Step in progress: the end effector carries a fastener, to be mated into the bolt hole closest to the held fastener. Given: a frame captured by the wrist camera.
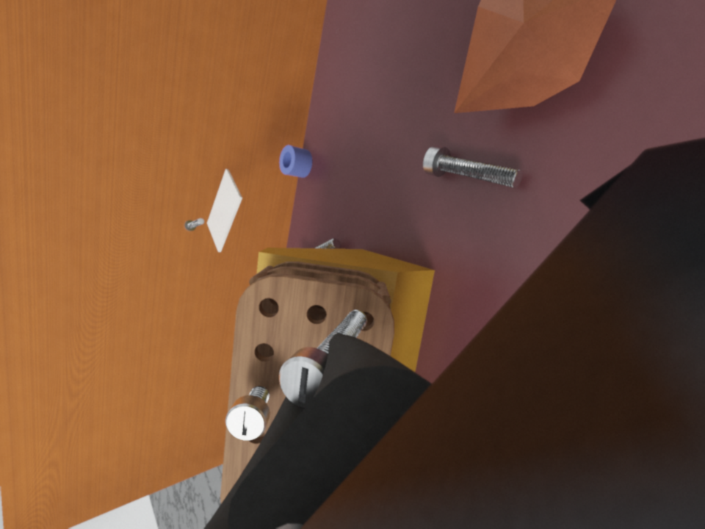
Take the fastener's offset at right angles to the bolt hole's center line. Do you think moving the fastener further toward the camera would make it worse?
Yes
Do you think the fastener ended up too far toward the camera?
Yes
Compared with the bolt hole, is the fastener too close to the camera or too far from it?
Too close
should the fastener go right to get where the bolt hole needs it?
yes
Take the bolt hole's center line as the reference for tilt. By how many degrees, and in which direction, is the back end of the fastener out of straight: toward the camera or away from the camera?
2°, away from the camera
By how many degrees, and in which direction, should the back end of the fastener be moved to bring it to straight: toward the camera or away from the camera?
2°, toward the camera
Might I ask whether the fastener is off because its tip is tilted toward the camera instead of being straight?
Yes
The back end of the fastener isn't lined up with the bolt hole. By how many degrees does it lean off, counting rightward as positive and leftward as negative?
-17°
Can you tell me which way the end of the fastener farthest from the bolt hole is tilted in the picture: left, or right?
Left
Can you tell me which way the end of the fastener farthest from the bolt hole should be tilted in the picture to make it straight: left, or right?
Right
